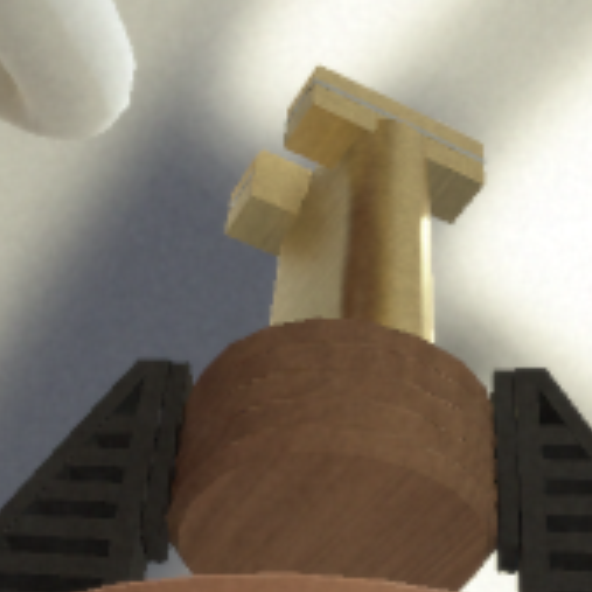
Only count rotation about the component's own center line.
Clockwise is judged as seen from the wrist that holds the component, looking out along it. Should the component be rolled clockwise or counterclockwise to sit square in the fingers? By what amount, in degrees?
29.9 degrees counterclockwise
